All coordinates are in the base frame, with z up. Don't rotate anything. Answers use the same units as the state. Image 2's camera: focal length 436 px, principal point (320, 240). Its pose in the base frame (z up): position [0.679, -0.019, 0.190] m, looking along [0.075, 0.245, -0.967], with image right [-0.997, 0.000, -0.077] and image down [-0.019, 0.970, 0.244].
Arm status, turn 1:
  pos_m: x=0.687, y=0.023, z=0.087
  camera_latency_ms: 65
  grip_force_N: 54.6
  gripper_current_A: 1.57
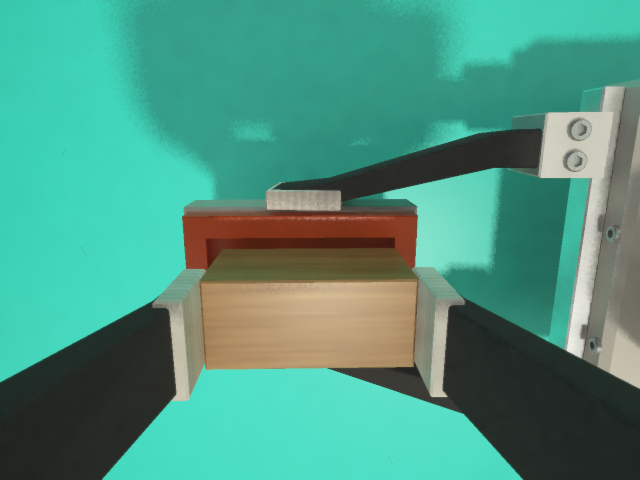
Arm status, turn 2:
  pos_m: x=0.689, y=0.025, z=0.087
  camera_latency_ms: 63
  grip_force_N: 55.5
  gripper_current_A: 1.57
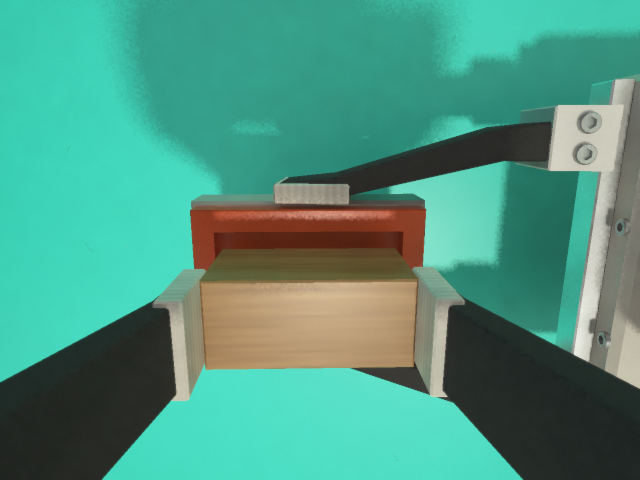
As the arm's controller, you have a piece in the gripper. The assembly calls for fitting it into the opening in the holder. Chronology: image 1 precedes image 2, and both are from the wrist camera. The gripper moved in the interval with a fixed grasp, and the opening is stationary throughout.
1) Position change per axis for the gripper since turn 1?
x=0.002, y=0.002, z=0.000

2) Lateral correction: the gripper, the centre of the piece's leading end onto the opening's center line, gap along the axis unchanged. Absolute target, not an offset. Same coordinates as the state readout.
x=0.689, y=0.023, z=0.087
